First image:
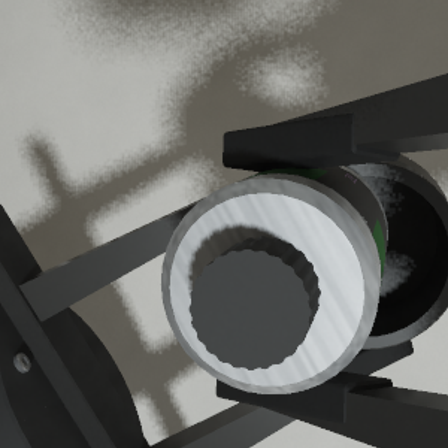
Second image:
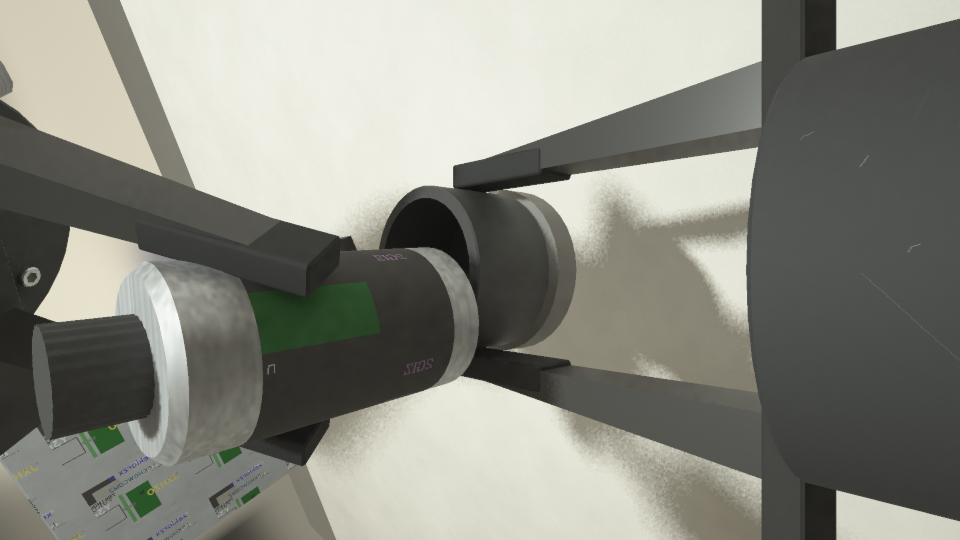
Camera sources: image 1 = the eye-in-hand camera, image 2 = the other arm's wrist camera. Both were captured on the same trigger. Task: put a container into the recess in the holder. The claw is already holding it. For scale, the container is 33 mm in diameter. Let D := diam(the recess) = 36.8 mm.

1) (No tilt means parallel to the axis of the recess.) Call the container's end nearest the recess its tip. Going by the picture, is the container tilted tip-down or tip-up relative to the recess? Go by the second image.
tip-up
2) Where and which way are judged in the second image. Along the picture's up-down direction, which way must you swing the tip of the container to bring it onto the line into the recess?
Downward
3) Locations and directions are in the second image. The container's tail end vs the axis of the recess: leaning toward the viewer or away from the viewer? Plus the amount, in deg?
Toward, 3°
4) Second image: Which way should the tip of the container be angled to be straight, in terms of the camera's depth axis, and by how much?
Toward the camera, 3°
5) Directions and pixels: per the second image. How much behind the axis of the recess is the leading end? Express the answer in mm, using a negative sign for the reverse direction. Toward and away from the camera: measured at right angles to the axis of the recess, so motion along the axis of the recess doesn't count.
-7.0
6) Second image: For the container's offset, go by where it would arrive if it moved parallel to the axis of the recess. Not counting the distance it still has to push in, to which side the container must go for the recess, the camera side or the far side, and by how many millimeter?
To the far side, 7.0 mm.
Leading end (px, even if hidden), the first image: [313, 233]
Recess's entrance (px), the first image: [366, 258]
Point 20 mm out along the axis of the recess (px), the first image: [370, 277]
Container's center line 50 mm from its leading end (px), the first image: [278, 275]
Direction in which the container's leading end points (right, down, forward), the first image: [0.20, -0.18, 0.96]
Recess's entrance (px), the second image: [421, 269]
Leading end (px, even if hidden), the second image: [435, 314]
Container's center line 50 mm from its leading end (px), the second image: [222, 351]
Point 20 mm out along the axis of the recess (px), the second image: [351, 269]
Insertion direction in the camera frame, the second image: [0.73, 0.00, 0.68]
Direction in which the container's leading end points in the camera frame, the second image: [0.69, -0.07, 0.72]
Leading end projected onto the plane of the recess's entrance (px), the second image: [440, 314]
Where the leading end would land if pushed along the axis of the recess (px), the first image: [313, 232]
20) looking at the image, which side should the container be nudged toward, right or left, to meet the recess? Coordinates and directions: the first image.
right
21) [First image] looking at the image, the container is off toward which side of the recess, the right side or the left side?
the left side
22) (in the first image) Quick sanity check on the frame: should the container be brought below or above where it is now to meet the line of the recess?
Below
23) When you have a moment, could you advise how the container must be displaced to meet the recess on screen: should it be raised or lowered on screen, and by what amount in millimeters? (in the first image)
Lowered, 5.7 mm
